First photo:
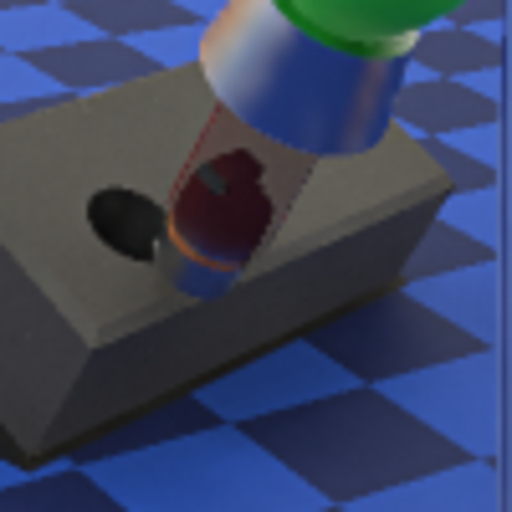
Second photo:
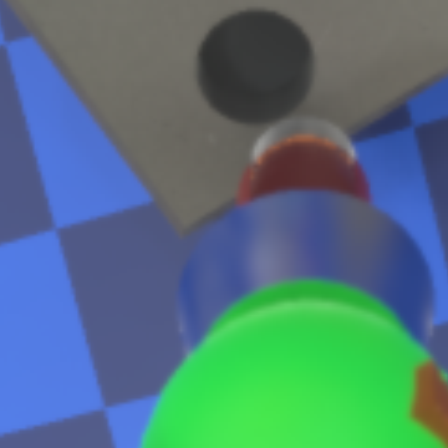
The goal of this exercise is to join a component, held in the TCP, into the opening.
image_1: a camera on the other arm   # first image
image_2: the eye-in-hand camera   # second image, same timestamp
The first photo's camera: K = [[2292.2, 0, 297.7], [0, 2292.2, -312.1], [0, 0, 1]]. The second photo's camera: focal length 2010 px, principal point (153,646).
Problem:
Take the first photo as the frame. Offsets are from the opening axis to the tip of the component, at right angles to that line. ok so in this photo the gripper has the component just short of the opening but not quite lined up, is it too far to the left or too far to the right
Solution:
too far to the right
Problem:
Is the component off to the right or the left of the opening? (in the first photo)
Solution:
It's off to the right.
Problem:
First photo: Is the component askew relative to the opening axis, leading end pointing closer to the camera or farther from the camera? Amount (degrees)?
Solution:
farther, 1 deg
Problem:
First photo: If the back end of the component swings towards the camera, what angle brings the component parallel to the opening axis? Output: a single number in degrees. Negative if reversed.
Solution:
-1
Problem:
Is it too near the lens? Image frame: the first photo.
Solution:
Yes
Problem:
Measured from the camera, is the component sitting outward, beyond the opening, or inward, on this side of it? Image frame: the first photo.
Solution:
Inward
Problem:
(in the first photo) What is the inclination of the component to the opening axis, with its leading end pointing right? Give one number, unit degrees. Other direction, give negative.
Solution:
2
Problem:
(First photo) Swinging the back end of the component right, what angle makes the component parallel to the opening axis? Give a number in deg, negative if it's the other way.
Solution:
2
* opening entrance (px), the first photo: (132,224)
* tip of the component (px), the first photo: (193,265)
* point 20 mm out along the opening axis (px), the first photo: (207,94)
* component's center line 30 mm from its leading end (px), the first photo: (305,62)
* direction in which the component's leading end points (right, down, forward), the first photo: [-0.40, 0.80, 0.44]
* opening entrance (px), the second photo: (255,68)
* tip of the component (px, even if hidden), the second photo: (303,165)
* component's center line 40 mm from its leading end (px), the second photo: (306,388)
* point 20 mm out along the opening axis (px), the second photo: (260,161)
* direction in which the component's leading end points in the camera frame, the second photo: [0.05, -0.62, 0.78]
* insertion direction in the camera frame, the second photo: [0.02, -0.62, 0.78]
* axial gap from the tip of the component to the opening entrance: 3.3 mm
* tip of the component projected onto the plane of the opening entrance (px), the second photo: (301,150)
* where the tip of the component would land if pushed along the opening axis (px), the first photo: (181,286)
